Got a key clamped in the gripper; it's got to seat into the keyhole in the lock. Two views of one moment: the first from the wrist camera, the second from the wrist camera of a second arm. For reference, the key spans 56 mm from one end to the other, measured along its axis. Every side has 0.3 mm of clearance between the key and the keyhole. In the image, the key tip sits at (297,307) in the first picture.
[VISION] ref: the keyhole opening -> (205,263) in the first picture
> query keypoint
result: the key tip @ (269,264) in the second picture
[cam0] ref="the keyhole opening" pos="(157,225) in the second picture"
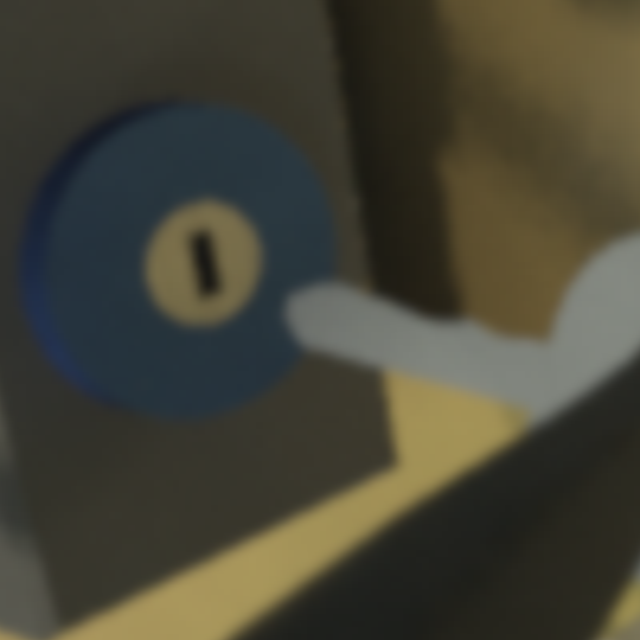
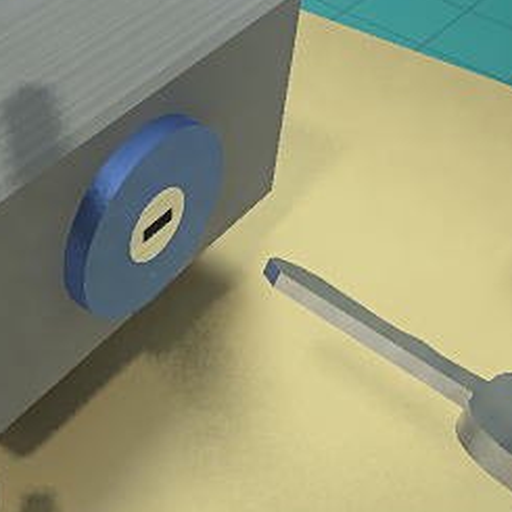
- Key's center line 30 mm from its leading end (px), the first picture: (557,377)
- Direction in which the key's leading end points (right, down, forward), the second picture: [-0.72, -0.48, 0.50]
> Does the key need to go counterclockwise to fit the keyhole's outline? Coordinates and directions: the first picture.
Yes
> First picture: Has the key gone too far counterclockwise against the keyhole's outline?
No
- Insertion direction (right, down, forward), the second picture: [-0.76, -0.45, 0.47]
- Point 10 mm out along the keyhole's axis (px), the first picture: (276,277)
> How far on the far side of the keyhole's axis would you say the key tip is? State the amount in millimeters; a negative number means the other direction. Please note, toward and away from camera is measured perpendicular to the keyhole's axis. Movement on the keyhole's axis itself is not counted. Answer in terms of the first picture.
-4.2
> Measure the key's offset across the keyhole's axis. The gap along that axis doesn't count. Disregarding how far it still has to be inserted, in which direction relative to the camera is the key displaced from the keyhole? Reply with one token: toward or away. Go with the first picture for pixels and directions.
toward
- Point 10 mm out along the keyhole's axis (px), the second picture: (214,258)
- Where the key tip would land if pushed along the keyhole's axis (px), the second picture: (157,201)
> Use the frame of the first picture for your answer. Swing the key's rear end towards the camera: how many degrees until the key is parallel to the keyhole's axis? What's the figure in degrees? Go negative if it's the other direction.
1
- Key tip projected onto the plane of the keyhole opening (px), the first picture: (160,279)
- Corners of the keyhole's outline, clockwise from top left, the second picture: (142,230), (172,206), (171,219), (142,244)
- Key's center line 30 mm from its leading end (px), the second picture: (481,397)
